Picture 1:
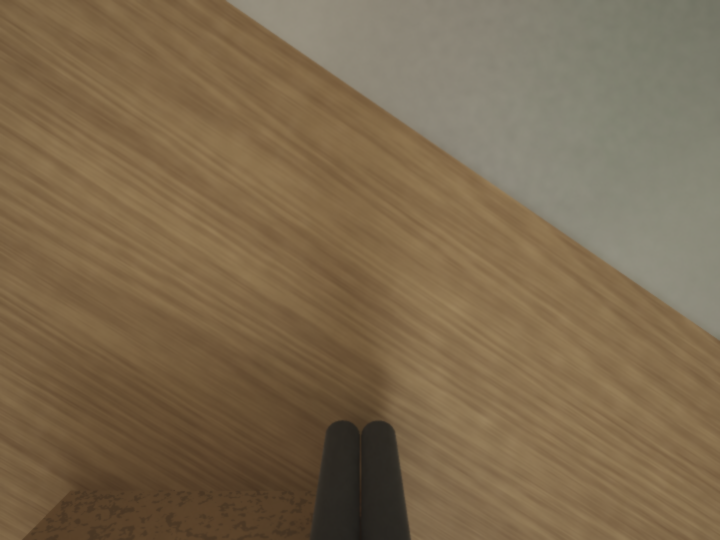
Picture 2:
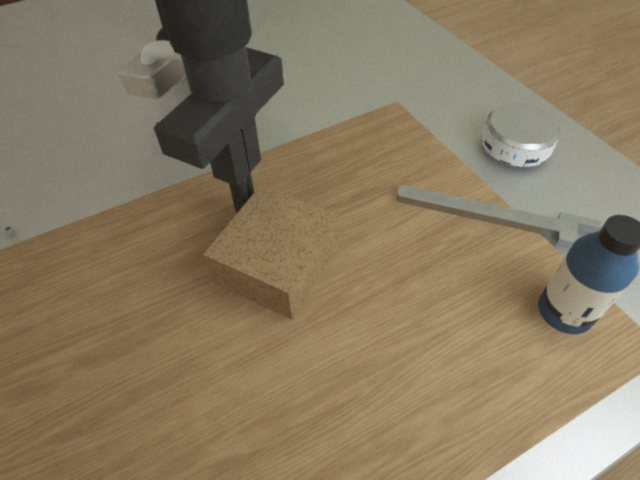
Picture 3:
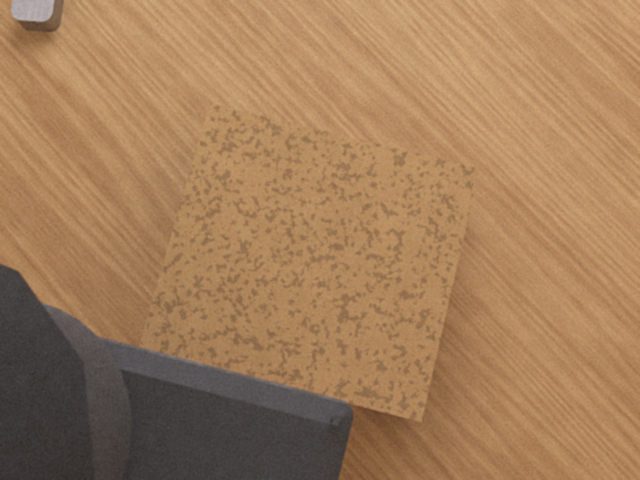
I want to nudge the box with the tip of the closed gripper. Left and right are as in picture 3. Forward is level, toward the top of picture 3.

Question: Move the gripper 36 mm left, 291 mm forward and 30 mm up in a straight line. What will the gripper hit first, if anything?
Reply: The box
